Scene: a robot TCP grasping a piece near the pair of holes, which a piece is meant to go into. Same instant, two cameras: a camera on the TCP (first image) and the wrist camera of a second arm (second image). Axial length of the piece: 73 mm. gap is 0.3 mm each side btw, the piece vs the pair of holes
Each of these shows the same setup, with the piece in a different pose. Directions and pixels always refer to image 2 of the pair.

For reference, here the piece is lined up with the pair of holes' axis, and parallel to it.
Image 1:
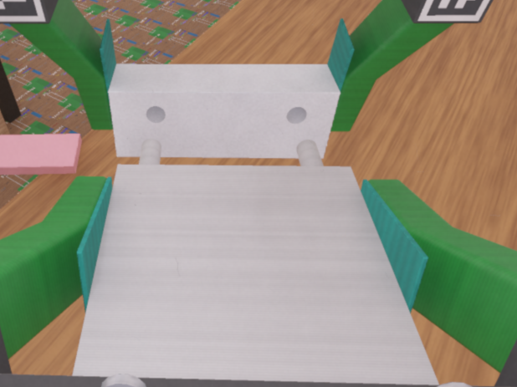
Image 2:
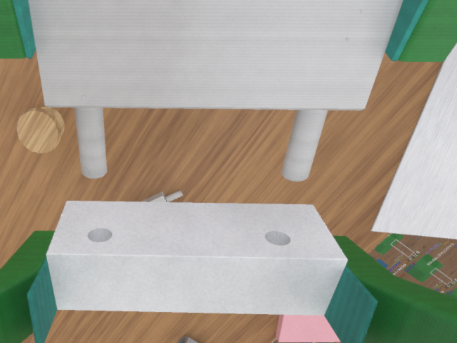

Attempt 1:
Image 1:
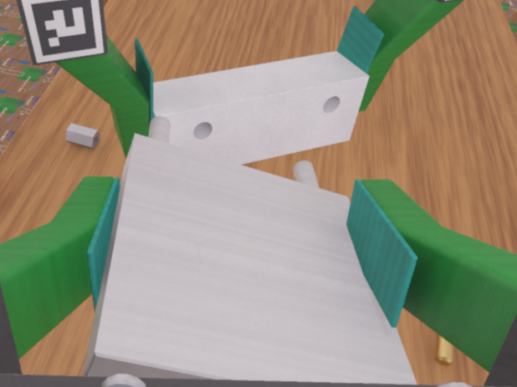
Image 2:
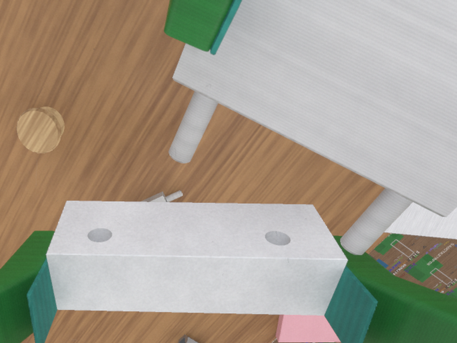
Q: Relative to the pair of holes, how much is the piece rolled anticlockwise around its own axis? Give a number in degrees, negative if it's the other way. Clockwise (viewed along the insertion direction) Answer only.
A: -20

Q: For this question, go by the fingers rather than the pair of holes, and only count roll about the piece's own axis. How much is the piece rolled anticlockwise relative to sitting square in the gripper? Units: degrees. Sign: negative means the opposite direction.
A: -20

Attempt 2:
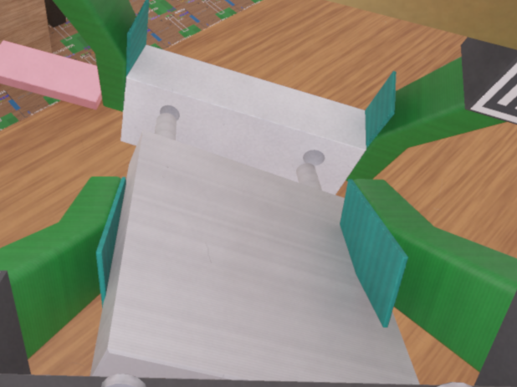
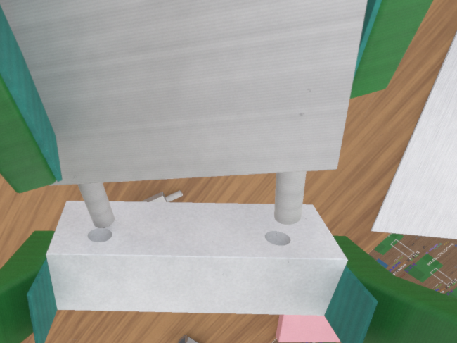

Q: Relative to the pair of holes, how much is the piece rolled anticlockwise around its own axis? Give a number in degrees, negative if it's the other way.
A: -11

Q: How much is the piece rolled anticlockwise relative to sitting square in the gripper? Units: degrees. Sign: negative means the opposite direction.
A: -22

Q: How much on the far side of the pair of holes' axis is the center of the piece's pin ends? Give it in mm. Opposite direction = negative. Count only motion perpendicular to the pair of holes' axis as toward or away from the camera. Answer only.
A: 0.0

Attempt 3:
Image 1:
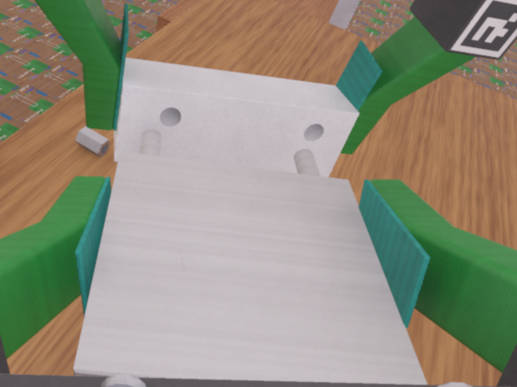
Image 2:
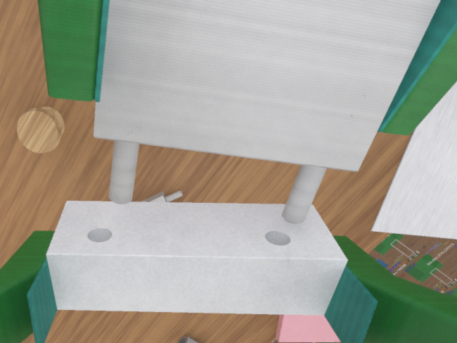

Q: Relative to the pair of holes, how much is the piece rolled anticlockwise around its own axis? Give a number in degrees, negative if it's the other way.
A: 3

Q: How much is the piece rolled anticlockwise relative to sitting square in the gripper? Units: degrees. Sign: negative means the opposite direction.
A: -8

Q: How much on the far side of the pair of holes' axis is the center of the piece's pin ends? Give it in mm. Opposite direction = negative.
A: 5.1
